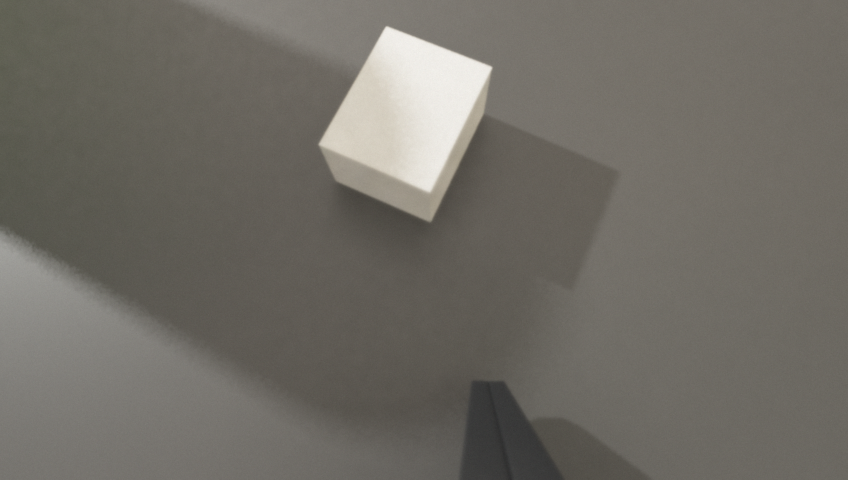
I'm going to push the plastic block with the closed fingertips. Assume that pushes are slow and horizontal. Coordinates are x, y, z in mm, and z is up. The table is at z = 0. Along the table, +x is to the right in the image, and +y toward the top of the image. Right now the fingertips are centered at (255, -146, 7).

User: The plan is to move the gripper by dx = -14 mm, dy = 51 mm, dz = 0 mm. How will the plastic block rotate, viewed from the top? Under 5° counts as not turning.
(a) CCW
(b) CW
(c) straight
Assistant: c

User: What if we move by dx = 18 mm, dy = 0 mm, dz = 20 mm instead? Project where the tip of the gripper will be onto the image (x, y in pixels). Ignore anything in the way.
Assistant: (617, 389)
